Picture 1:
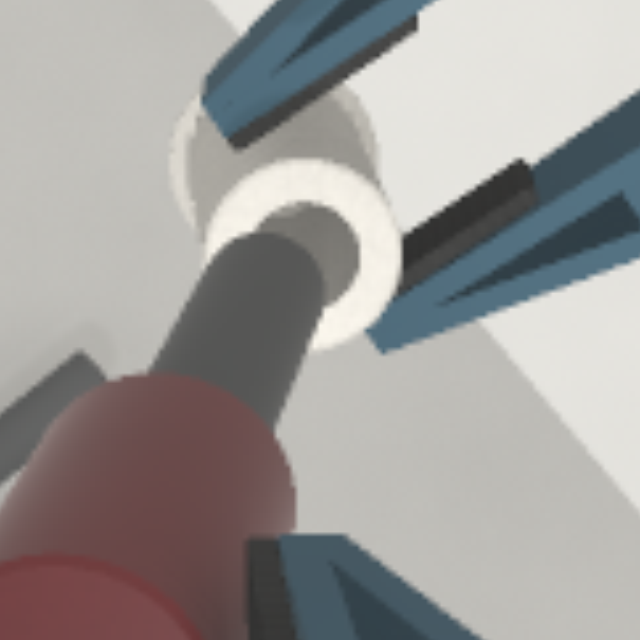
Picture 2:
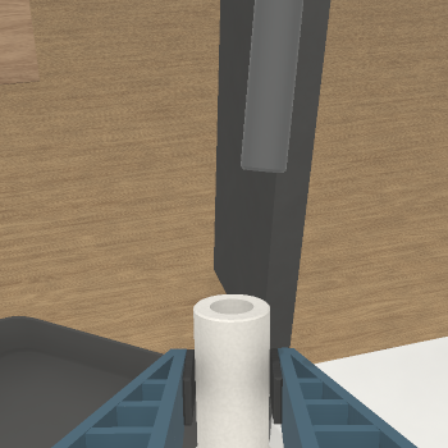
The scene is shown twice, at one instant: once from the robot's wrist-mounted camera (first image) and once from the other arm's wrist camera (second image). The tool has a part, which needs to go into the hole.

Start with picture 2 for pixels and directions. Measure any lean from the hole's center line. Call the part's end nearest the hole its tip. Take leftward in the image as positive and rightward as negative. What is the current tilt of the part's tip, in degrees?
5°
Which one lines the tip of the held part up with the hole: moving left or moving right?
Left
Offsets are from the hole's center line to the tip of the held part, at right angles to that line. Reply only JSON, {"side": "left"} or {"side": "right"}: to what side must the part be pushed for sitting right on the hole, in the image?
{"side": "left"}
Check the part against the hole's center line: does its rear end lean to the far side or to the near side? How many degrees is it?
Far side, 10°
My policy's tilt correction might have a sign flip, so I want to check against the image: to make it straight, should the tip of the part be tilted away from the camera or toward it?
The tip should be tilted away from the camera.
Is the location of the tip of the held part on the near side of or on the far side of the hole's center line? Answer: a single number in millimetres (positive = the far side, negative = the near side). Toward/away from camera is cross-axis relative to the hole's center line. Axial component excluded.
2
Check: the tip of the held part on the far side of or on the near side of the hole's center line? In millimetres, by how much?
Far side, 2 mm
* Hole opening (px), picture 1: (303, 257)
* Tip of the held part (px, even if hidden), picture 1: (264, 290)
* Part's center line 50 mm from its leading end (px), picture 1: (157, 512)
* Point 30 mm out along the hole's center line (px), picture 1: (333, 354)
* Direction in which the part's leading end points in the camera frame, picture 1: [0.17, -0.33, 0.93]
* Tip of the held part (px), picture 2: (263, 171)
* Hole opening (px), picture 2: (231, 306)
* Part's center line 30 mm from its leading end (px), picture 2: (278, 8)
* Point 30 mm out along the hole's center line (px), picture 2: (230, 162)
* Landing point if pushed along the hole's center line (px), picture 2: (261, 303)
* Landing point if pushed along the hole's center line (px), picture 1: (243, 205)
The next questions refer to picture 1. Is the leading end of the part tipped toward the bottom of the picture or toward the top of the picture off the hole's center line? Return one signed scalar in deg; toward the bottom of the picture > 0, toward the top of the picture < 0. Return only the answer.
-1
